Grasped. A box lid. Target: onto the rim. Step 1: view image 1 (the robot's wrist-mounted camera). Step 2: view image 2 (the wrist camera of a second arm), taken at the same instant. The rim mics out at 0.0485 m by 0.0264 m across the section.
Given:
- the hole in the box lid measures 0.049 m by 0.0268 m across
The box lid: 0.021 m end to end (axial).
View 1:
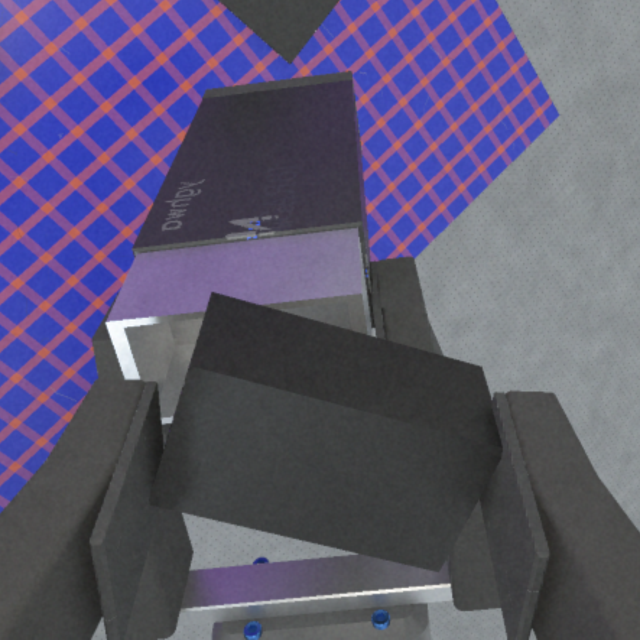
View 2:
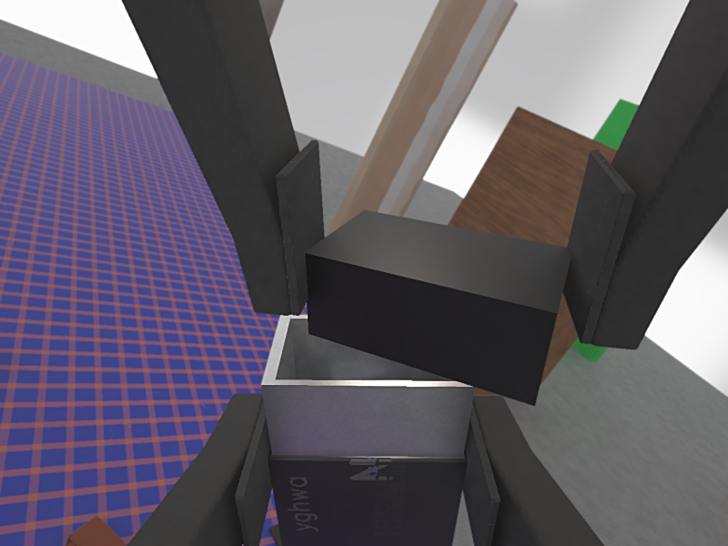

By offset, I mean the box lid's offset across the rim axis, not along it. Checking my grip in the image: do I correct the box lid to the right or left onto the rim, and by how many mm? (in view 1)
Left, 15.5 mm
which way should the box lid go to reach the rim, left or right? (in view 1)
left
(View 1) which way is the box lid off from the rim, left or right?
right
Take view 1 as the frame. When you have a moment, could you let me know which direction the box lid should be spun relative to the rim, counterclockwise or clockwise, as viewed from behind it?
Counterclockwise
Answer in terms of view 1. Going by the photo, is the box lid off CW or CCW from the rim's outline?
It's off 26° CW.
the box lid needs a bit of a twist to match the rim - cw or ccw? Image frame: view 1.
ccw
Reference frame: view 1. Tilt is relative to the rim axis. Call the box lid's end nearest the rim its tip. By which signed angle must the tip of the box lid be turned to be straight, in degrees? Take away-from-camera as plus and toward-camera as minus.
-3°
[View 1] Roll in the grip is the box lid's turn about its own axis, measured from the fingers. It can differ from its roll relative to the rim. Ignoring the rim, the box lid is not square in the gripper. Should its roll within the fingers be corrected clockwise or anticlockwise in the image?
Anticlockwise
